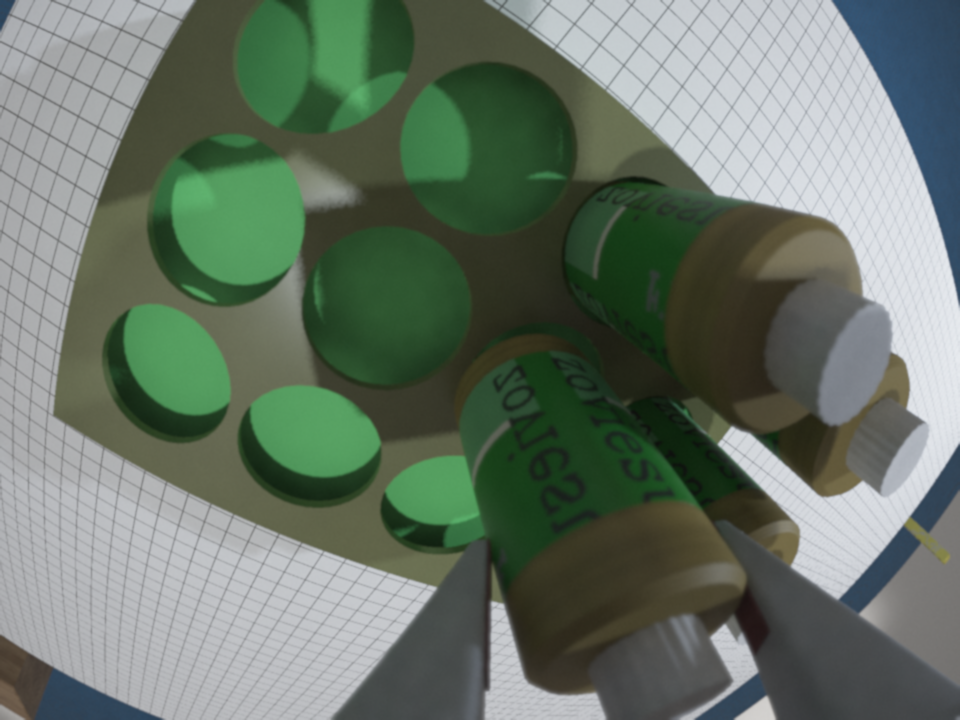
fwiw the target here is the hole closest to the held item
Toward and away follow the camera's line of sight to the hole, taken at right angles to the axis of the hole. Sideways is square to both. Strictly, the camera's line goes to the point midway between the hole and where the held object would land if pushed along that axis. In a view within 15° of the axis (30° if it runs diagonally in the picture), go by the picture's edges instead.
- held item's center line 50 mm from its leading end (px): (594, 539)
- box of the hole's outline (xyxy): [460, 322, 604, 456]
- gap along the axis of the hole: 3.9 mm
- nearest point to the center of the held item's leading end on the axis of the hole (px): (539, 400)
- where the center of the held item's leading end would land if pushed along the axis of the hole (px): (520, 389)

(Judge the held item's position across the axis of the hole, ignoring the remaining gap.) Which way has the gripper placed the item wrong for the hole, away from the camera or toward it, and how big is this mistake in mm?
Toward the camera, 3.9 mm.

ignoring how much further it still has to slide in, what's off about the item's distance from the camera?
it's too close

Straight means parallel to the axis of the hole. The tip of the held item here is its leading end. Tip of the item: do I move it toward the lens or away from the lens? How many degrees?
Away from the lens, 4.6°
